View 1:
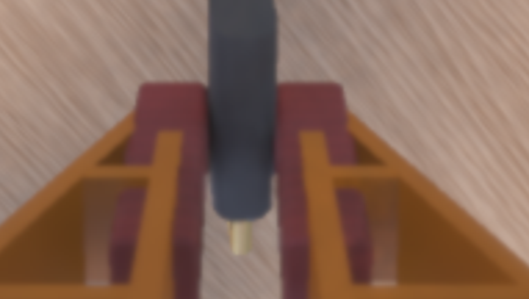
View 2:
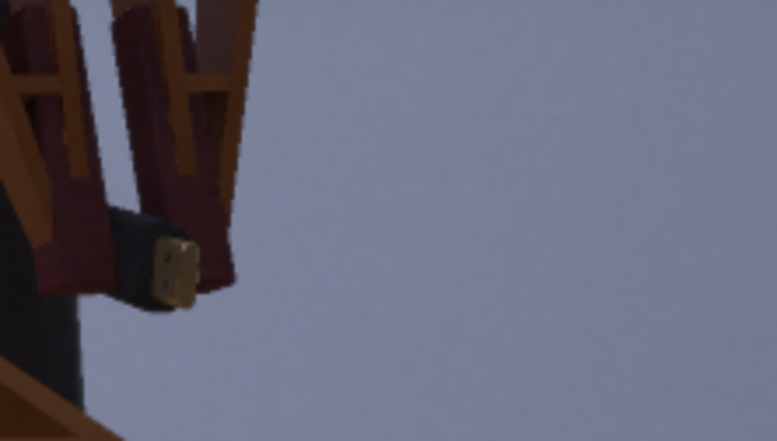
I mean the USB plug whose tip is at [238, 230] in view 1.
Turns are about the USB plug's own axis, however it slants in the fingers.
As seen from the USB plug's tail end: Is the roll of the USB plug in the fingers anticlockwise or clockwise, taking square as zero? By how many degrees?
6 deg anticlockwise
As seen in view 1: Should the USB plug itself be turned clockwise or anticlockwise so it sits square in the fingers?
Clockwise
